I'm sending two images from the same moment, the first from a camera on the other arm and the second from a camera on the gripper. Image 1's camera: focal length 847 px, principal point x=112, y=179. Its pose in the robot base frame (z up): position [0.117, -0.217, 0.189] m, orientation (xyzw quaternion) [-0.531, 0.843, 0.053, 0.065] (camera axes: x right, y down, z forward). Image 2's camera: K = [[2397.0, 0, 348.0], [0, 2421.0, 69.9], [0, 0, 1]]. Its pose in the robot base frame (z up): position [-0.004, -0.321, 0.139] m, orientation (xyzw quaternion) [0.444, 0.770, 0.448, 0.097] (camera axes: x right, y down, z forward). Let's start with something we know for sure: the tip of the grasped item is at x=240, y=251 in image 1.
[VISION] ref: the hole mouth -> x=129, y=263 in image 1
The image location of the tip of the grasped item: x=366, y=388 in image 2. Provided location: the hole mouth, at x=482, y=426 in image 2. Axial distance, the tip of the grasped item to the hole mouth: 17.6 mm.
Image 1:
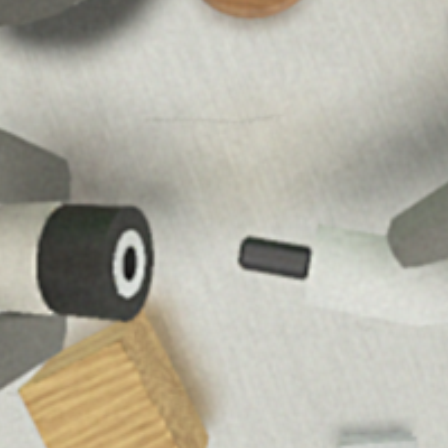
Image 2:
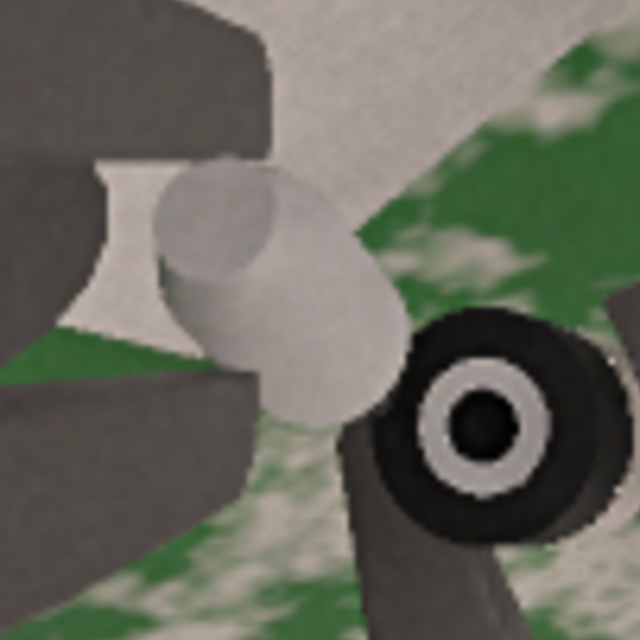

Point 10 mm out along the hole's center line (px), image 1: x=186, y=267
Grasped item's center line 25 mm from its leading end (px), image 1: x=407, y=281
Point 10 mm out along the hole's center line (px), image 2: x=444, y=420
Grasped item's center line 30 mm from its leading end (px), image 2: x=236, y=242
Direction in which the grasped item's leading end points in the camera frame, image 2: [0.28, 0.42, 0.87]
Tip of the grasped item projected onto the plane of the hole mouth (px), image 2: x=439, y=401
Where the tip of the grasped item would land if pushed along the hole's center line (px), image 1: x=138, y=246
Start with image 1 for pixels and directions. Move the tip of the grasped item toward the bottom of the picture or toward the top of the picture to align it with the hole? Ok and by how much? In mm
Down, 3 mm
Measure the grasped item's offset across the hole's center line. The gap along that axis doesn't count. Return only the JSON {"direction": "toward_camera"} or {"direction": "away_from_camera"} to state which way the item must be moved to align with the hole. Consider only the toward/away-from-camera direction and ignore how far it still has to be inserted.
{"direction": "toward_camera"}
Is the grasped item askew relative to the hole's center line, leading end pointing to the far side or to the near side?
Near side
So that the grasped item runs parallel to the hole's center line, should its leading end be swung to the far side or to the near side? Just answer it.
Far side
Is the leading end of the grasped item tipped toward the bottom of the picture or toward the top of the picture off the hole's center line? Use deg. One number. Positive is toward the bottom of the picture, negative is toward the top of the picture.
-7
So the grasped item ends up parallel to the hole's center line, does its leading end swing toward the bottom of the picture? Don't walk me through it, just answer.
Yes
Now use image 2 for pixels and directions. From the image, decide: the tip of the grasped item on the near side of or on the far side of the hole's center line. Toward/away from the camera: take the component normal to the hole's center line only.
Far side
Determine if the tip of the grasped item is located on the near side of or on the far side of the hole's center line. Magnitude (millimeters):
Far side, 4 mm
